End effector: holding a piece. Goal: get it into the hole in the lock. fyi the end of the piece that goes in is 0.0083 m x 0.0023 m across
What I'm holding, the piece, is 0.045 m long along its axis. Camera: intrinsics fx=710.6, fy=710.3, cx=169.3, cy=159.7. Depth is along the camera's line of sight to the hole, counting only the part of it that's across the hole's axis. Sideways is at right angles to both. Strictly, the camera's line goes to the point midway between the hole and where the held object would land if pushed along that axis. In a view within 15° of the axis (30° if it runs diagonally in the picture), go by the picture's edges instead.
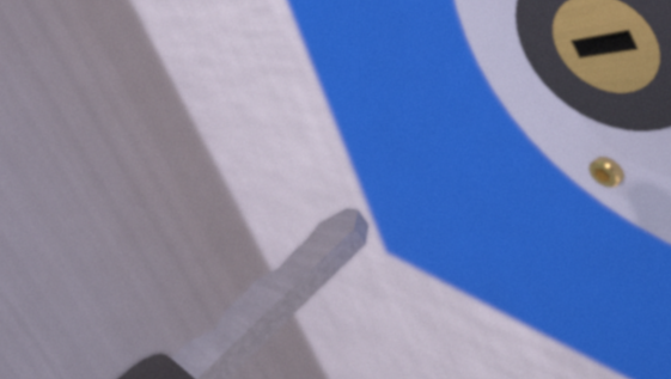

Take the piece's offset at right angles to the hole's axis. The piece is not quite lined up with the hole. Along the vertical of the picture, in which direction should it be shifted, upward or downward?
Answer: Downward

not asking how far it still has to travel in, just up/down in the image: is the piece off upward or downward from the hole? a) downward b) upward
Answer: b

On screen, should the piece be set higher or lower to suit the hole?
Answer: lower

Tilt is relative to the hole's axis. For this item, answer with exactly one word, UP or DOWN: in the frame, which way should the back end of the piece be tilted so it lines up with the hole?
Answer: UP

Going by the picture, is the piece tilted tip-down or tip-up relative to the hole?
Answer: tip-up
